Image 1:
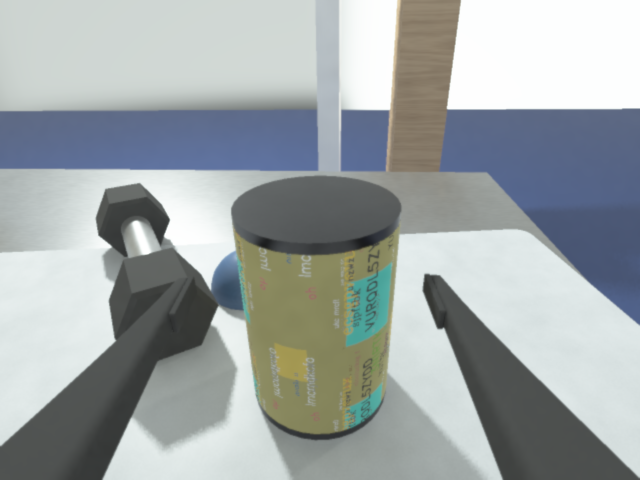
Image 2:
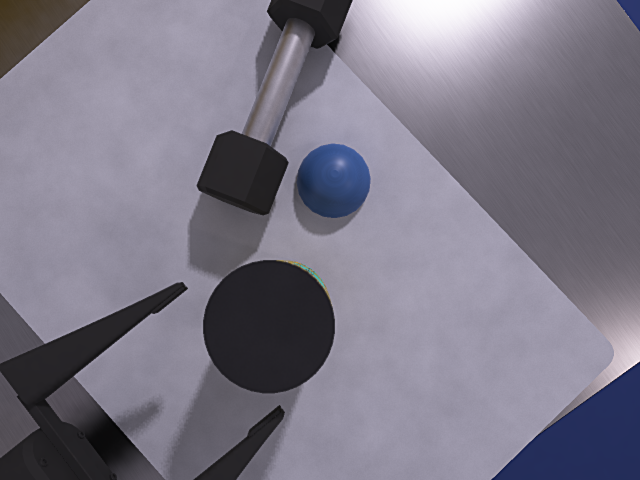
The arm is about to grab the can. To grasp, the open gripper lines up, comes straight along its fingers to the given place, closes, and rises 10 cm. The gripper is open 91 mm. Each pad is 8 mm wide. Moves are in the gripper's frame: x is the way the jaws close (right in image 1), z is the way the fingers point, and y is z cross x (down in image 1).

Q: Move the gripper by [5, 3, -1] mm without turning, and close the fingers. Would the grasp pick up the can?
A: No

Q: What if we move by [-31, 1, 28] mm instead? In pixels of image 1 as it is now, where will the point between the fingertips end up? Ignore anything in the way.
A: [243, 250]

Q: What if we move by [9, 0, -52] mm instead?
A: [334, 386]

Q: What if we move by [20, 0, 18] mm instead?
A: [355, 259]

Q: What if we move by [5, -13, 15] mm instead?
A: [319, 237]
